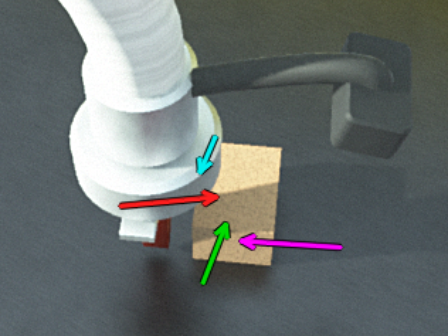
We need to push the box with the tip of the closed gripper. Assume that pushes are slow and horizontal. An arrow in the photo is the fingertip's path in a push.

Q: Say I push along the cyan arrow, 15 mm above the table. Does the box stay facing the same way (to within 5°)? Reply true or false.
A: false

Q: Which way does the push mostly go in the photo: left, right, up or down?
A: down

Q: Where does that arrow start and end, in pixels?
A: From [215, 137] to [200, 171]
